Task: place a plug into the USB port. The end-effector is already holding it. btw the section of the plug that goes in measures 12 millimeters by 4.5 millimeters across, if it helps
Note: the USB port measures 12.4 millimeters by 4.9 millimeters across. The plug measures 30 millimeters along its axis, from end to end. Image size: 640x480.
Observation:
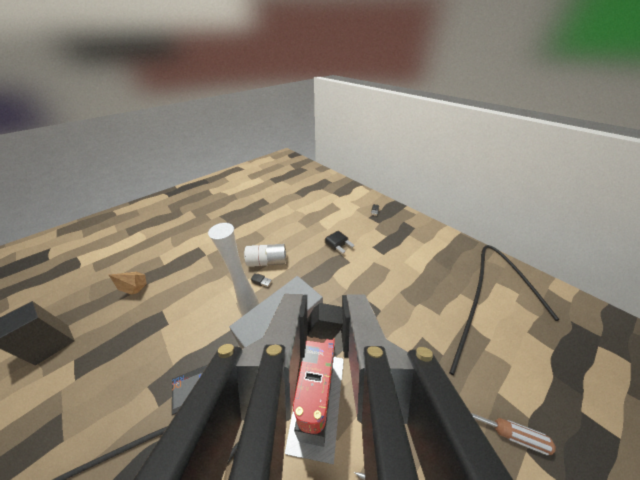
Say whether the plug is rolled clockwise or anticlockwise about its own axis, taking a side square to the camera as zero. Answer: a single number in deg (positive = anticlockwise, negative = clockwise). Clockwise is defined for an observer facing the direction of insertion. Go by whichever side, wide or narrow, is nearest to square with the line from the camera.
32
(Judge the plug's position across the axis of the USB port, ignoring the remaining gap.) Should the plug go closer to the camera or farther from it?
Farther
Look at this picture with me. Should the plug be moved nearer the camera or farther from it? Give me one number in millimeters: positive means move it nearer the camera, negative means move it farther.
-3.5 mm
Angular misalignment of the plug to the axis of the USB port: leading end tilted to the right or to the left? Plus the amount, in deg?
17° left
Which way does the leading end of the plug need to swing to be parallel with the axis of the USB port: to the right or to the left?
Right
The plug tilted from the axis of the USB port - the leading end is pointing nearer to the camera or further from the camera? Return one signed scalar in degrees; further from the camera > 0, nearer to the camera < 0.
5
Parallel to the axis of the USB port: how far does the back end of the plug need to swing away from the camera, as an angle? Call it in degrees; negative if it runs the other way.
5
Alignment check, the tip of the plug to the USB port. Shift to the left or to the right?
Left
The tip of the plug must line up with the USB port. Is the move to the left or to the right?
Left
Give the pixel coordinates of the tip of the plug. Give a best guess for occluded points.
(313, 337)
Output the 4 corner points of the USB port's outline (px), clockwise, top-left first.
(306, 372), (322, 374), (321, 381), (304, 379)
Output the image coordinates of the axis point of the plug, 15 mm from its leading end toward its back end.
(321, 326)
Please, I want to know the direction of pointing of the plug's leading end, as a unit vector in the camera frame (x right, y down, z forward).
[-0.29, 0.67, 0.69]
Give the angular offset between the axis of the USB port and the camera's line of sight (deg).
18
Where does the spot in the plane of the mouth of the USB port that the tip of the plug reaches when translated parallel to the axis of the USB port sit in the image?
(316, 381)
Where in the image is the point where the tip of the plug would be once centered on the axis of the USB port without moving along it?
(310, 332)
